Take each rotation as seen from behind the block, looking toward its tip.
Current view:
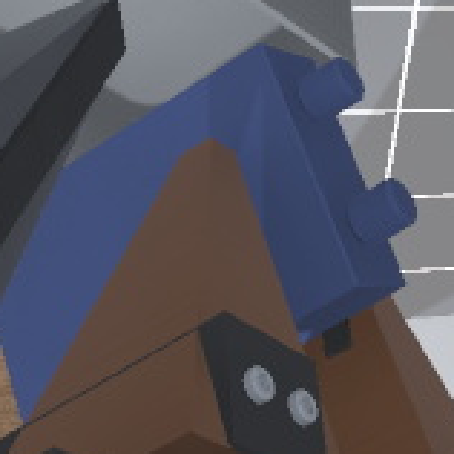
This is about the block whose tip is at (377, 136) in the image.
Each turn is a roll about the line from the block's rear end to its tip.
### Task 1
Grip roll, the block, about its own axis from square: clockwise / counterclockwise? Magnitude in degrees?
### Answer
25° clockwise
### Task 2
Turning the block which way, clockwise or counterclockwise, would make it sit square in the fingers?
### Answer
Counterclockwise
